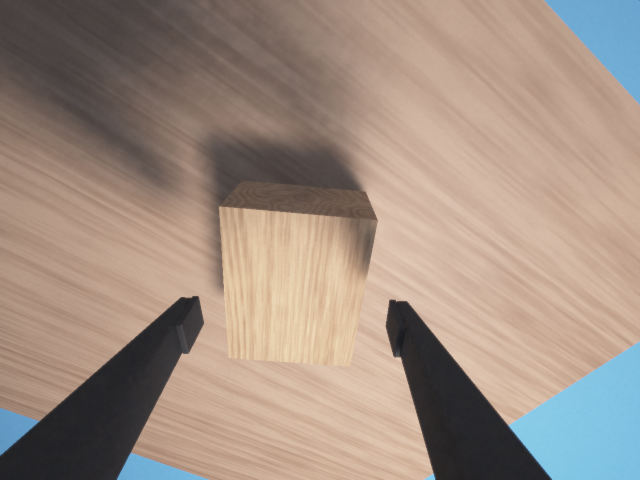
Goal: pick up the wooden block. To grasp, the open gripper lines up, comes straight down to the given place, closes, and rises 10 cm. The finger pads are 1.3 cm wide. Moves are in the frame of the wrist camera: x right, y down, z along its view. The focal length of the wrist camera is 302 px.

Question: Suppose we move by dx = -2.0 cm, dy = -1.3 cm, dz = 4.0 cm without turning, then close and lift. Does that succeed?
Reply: No.
